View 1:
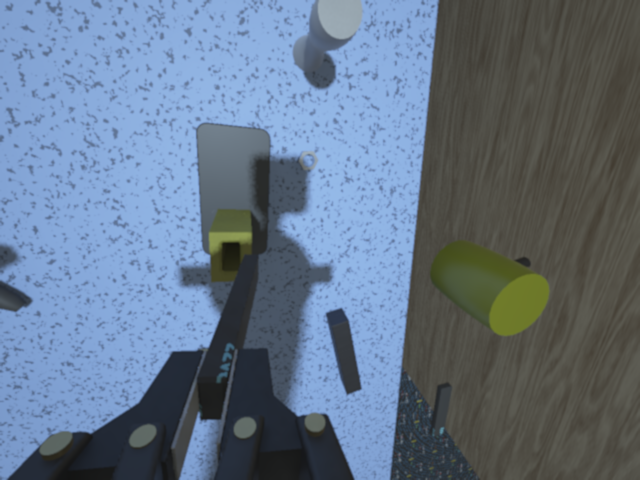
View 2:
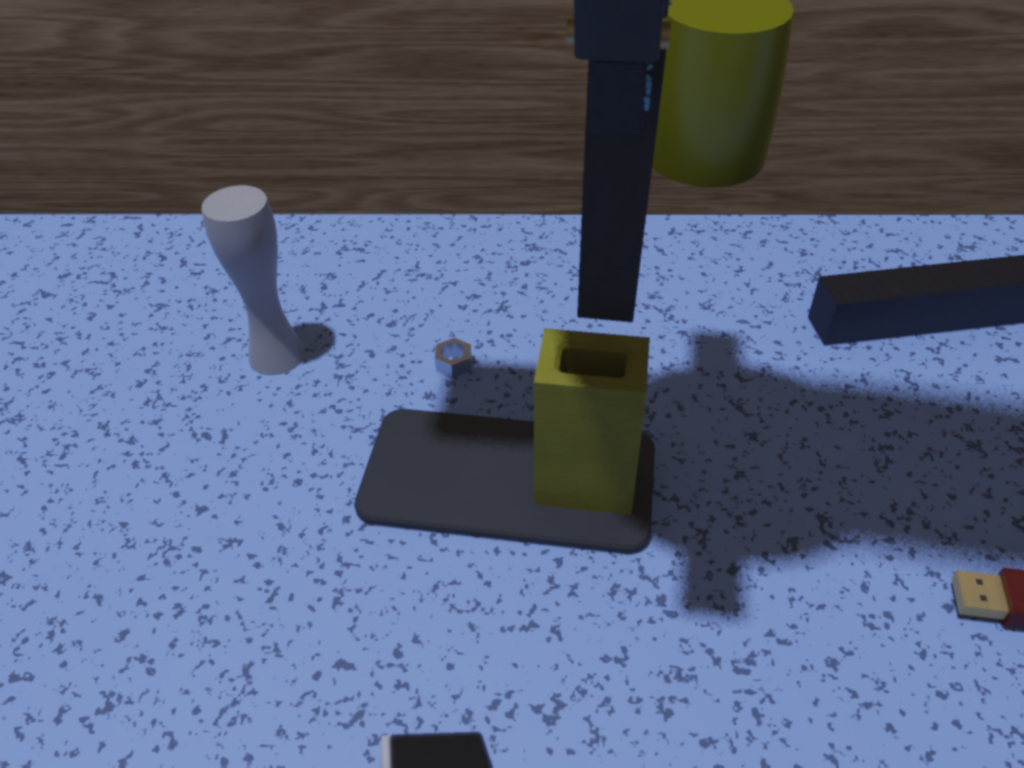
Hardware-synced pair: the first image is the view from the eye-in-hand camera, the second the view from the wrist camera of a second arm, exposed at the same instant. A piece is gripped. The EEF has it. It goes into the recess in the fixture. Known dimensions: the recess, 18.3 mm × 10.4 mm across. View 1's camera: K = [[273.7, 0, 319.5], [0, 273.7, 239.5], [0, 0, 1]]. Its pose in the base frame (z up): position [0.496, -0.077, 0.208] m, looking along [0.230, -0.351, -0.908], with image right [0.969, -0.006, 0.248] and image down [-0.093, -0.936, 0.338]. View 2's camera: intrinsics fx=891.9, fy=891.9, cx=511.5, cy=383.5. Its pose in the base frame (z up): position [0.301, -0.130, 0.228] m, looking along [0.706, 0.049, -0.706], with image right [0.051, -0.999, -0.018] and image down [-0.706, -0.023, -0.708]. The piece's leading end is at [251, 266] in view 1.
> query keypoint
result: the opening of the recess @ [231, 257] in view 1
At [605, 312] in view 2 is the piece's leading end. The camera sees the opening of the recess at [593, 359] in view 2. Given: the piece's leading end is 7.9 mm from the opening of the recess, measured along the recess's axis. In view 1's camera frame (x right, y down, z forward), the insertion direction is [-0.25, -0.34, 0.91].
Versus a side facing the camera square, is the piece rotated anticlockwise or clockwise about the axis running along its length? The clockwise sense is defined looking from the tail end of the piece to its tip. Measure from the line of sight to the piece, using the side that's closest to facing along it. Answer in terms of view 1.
anticlockwise
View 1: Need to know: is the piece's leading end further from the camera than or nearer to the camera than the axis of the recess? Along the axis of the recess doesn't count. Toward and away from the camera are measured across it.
further
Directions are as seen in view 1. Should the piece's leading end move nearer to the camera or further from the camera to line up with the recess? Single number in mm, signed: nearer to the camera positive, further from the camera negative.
1.8
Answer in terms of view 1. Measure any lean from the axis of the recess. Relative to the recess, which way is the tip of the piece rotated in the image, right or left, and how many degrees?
Right, 8 degrees
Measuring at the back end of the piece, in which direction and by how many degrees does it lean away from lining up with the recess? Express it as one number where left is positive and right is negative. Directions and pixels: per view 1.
+8°
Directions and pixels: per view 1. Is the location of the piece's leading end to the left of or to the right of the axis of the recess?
right
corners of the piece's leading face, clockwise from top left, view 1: [245, 254], [257, 255], [257, 278], [245, 278]
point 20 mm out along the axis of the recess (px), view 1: [229, 273]
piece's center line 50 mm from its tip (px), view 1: [234, 323]
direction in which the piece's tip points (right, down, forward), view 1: [-0.10, -0.35, 0.93]
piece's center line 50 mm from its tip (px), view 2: [617, 170]
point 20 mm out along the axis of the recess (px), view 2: [596, 303]
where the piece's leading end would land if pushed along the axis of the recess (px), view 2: [604, 333]
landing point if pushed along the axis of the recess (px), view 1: [251, 260]
